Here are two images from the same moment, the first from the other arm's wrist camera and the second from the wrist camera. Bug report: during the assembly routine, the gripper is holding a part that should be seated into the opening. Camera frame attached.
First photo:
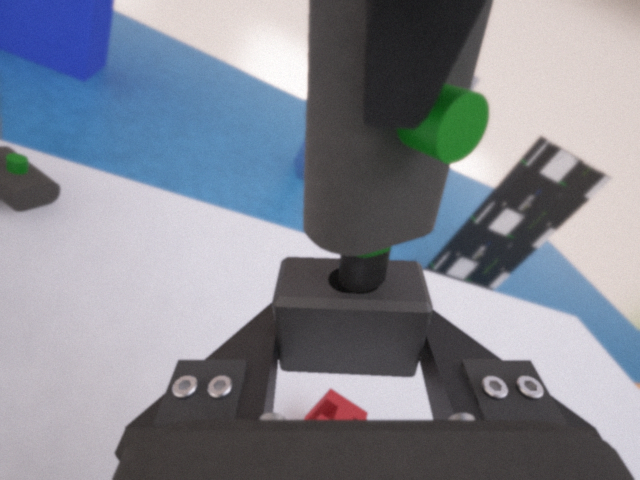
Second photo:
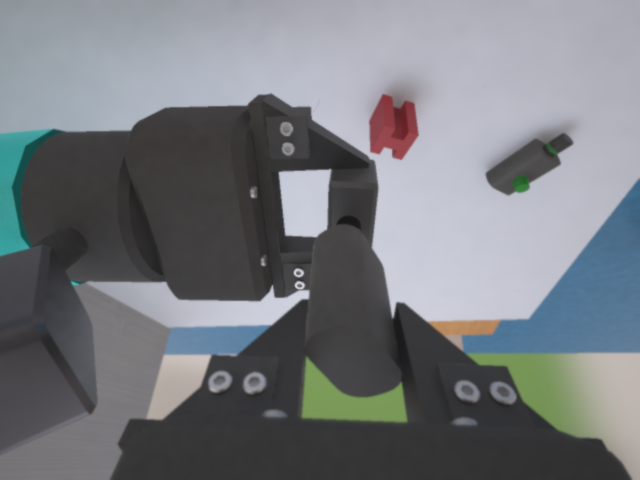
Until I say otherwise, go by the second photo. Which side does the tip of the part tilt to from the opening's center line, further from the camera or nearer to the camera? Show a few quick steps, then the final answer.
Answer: If it were straight, the part would be seen about 31° from end-on
It's seen about 34° from end-on
Its back end leans 34 - 31 = 3° further from the camera, so its tip points nearer to the camera
Answer: nearer
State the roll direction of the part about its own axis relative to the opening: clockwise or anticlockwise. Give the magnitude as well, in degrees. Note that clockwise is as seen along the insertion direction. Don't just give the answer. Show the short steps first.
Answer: Across its tip, its midline runs from [338, 239] to [357, 230]
Matched to the opening, that would run from [337, 234] to [359, 235]
So it's rolled about 32° anticlockwise
Answer: anticlockwise, 32°
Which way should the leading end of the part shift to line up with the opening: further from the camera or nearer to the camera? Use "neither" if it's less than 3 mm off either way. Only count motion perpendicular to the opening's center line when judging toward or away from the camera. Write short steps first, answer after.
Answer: The second photo: tip at [348, 235], opening at [348, 230]
The first photo: tip at [361, 278], opening at [353, 279]
Let g be the gap along the axis, d the offset away from the second photo's camera, and s the offset to the right in the second photo
s ≈ 0.0 mm
In the second photo it looks 2.1 mm out along the axis: 0.51 g + 0.86 d = 2.1
In the first photo it looks 0.6 mm out along the axis: 0.74 g + 0.07 d + 0.67 s = 0.6
Solving: g = 0.6 mm, d = 2.1 mm
Answer: neither
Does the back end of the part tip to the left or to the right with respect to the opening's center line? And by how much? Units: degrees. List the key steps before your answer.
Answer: Tip at [348, 235]
50 mm back along its center line: [352, 325]
If it were straight, that would be at [345, 319]
The difference has a component of 7.9 px to the right
At about 3.27 px/mm, that's 7.9 / 3.27 = 2.4 mm
Its back end leans asin(2.4 / 50) = 3° that way, so its tip points to the left
Answer: right, 3°
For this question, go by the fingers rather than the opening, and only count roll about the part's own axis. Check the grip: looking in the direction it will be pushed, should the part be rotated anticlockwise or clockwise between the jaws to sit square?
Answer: It should be rotated clockwise between the jaws.
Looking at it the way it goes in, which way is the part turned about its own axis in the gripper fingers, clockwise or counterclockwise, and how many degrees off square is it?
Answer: 32° counterclockwise
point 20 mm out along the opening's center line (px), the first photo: [358, 216]
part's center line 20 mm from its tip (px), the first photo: [371, 212]
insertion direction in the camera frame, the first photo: [0.00, 0.81, 0.59]
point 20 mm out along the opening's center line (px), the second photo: [347, 257]
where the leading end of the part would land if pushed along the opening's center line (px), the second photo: [348, 234]
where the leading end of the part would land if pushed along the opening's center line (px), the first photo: [361, 279]
